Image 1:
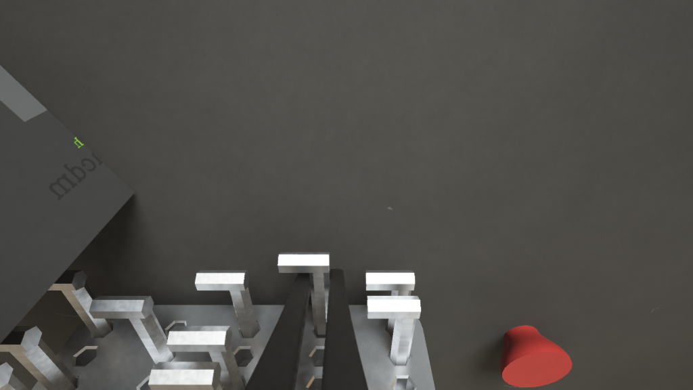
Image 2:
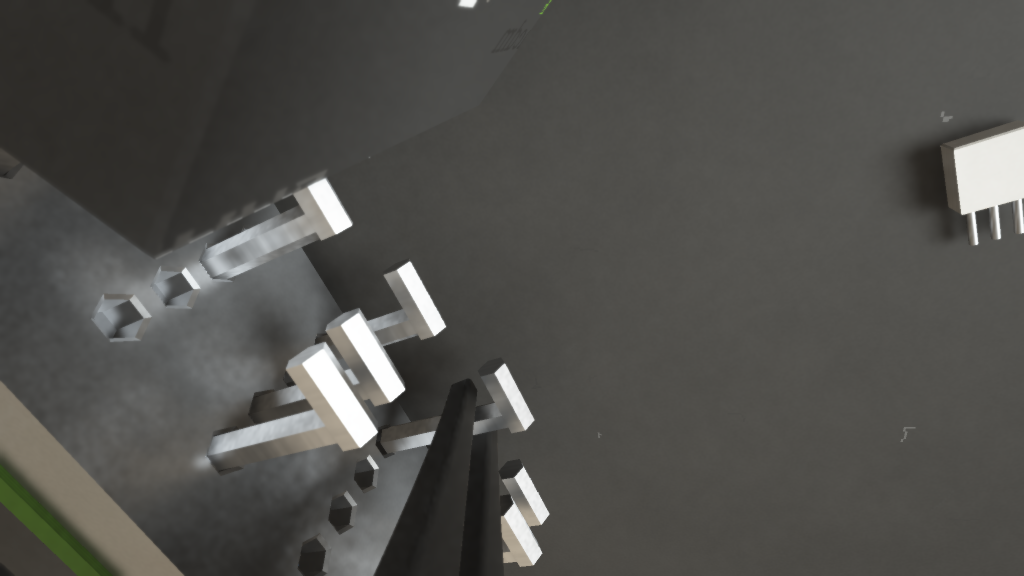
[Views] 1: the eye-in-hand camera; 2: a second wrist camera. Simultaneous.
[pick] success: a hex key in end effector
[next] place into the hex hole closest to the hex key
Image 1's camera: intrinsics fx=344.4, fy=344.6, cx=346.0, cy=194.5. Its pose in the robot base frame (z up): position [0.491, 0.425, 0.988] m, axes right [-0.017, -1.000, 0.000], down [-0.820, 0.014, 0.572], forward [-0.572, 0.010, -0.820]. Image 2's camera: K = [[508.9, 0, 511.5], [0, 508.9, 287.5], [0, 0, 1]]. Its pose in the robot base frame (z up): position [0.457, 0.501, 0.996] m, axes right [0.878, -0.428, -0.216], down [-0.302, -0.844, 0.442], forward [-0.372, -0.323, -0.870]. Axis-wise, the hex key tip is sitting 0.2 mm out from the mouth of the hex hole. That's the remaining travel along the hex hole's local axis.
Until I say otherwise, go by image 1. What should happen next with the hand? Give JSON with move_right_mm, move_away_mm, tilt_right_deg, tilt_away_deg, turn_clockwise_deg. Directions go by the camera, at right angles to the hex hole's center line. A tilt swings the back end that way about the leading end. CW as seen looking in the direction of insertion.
{"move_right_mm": 0.0, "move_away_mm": -0.2, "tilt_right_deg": 0, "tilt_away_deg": 0, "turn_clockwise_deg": 0}
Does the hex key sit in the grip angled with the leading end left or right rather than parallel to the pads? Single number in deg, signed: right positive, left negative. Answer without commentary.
0
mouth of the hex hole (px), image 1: (322, 329)
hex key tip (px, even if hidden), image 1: (322, 328)
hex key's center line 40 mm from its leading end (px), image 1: (318, 258)
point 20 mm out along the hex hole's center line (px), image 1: (320, 297)
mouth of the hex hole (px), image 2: (386, 440)
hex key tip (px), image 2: (387, 440)
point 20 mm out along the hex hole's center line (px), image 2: (449, 426)
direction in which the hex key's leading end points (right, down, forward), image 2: [-0.89, 0.29, 0.36]
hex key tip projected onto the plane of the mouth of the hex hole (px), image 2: (387, 440)
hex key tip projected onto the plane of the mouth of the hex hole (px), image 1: (322, 328)
